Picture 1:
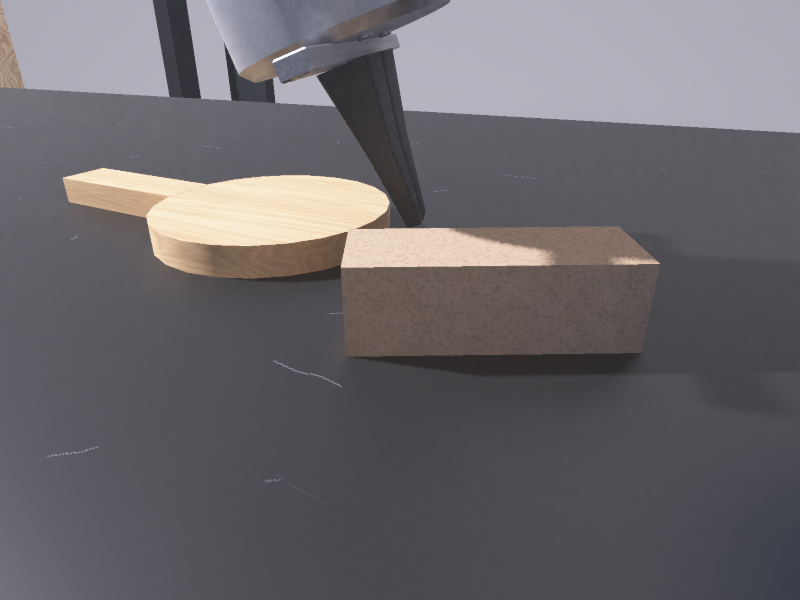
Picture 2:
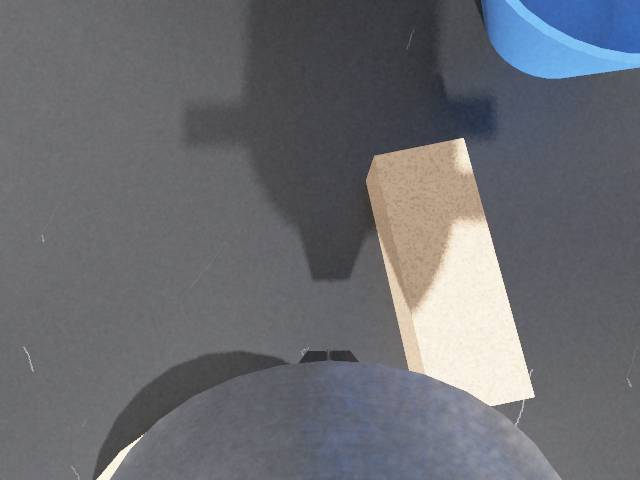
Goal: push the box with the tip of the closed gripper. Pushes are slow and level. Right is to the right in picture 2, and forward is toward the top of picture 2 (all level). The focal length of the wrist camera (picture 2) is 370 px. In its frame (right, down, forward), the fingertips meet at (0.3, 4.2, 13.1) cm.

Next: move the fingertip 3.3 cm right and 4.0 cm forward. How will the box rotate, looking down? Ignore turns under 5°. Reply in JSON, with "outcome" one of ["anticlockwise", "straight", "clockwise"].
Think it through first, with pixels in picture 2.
The push goes from (328, 357) to (417, 245).
In picture 2, it goes mostly up.
The center of mass is at (437, 272). Projected to the push's height, it's at (443, 271).
The push's line passes left of the center of mass.
Pushing up, left of the center of mass, turns it clockwise.
Answer: {"outcome": "clockwise"}

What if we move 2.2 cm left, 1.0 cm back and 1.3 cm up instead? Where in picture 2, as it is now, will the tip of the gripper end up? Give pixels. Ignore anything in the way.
(260, 396)

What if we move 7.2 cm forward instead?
(327, 162)

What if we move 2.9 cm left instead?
(248, 356)

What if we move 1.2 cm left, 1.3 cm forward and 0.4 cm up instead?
(294, 319)
